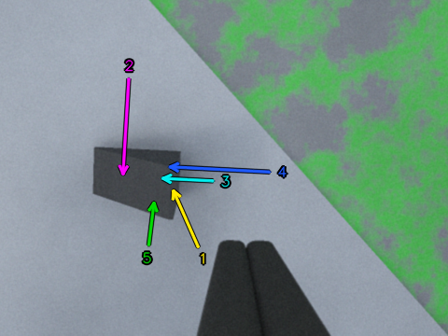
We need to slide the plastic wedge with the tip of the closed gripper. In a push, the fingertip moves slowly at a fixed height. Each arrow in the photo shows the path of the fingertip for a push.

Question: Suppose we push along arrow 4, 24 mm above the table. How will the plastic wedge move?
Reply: It slides, and turns counterclockwise by about 15° (seen from above).
